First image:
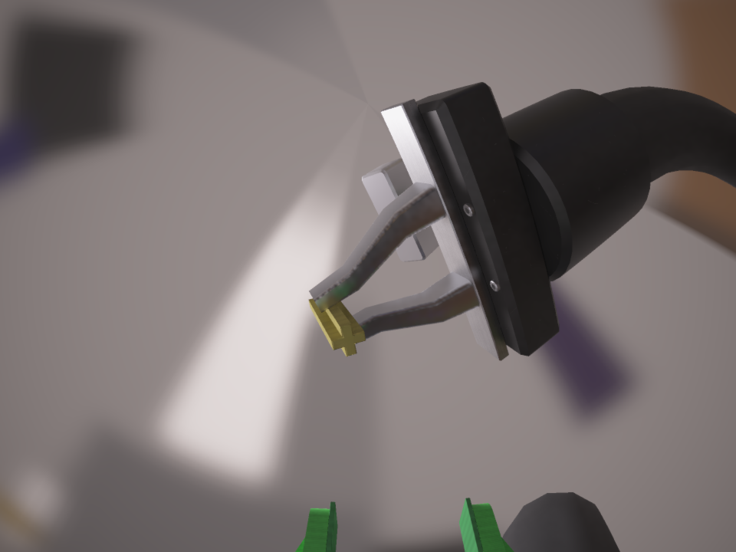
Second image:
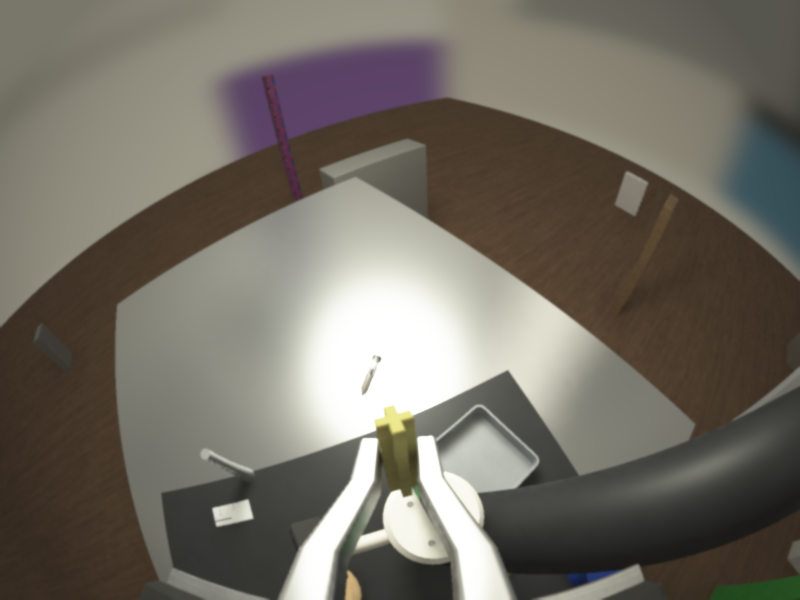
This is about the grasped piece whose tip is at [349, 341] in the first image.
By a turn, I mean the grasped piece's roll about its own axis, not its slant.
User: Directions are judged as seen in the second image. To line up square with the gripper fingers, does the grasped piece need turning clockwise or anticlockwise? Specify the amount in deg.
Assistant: 17 degrees clockwise
